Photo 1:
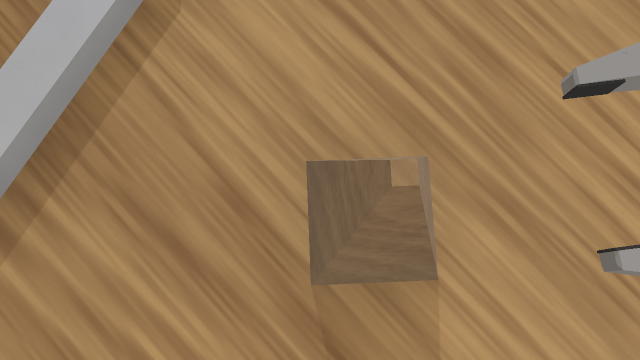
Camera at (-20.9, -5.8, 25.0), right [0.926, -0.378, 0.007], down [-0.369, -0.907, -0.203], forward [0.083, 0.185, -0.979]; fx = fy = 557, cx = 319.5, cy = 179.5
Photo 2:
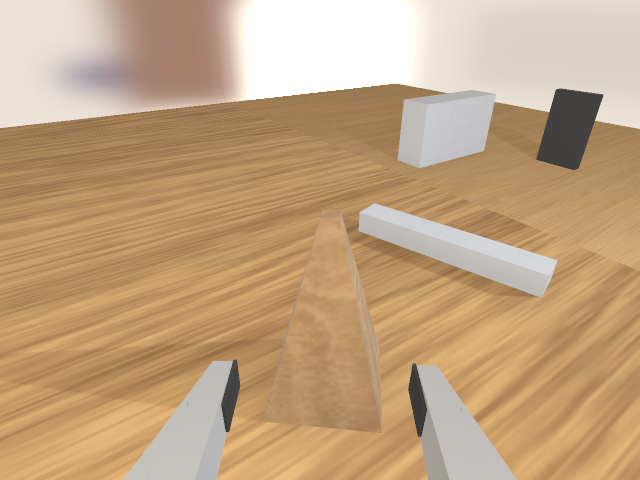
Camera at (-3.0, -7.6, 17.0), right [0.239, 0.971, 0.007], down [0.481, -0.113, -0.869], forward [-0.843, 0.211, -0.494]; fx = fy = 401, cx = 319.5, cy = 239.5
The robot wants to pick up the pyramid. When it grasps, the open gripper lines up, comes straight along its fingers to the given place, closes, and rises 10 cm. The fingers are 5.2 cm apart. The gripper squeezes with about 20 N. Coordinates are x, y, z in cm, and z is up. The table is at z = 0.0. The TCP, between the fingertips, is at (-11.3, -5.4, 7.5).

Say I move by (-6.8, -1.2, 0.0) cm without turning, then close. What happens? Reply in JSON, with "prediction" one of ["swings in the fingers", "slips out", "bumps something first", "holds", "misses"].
{"prediction": "bumps something first"}

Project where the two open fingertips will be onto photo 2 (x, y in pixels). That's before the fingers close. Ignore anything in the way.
(201, 260) and (319, 262)

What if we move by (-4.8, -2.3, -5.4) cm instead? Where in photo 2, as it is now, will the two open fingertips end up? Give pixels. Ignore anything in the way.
(191, 384) and (304, 386)

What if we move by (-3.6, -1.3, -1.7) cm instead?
(202, 338) and (334, 340)

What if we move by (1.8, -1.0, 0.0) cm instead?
(204, 431) and (404, 436)

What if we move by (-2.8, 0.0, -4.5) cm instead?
(244, 397) and (368, 400)

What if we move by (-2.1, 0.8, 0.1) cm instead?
(257, 322) and (405, 325)
